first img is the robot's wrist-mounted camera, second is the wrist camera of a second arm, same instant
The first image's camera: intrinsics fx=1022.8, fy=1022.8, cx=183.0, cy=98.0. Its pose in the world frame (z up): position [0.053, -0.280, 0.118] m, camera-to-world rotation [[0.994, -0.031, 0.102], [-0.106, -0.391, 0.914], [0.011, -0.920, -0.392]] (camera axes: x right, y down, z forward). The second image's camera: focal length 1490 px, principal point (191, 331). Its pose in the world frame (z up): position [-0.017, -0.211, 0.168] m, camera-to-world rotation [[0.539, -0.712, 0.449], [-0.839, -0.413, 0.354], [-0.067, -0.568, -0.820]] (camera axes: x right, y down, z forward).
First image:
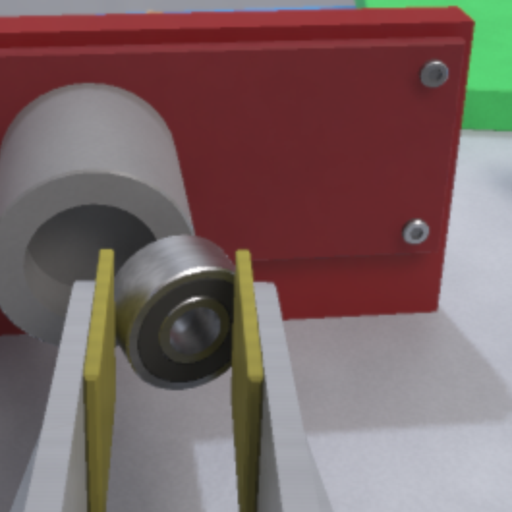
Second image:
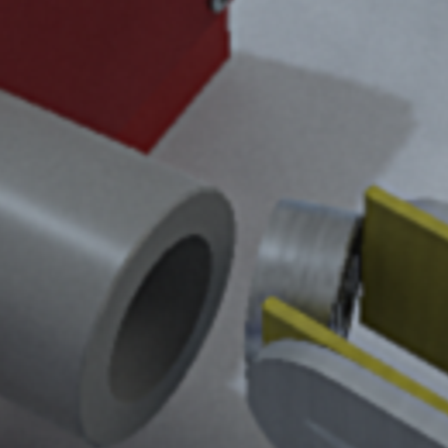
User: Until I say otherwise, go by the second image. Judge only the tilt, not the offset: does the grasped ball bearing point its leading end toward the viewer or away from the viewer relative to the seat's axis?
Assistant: toward
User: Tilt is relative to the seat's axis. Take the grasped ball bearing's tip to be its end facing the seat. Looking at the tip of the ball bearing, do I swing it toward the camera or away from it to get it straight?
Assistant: Away
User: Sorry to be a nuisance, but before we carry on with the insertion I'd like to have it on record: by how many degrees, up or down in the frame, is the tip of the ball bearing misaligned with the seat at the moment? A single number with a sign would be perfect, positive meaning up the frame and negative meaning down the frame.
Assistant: -14°
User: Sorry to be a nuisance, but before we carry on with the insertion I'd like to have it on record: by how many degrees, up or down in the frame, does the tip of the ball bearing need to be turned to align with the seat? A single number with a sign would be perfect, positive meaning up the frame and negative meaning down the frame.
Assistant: +14°
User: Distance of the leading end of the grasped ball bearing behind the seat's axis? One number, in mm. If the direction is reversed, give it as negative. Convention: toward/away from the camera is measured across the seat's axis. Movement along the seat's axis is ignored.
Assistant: 6.7
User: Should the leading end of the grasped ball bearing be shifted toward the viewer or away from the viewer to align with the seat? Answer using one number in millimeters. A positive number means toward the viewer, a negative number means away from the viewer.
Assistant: 6.7
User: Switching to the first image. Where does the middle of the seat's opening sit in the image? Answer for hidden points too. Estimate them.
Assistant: (93, 264)
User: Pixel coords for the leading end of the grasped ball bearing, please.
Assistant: (171, 295)
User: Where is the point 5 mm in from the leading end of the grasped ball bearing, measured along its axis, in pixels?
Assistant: (184, 315)
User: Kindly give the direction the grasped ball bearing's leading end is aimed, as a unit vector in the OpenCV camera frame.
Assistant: [-0.37, -0.37, 0.85]
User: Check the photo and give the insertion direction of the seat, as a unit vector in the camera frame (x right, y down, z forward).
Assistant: [-0.11, -0.39, 0.91]
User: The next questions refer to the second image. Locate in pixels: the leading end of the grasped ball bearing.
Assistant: (267, 283)
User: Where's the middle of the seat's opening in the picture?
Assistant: (162, 320)
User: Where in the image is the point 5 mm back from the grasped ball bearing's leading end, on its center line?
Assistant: (311, 292)
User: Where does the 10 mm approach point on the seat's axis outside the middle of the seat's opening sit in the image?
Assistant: (241, 359)
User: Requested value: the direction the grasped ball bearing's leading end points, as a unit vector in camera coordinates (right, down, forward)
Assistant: [-0.95, -0.20, 0.22]
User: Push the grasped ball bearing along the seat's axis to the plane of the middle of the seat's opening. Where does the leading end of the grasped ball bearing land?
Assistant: (216, 259)
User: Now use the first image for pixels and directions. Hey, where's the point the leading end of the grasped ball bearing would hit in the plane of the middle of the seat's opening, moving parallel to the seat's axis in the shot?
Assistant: (166, 269)
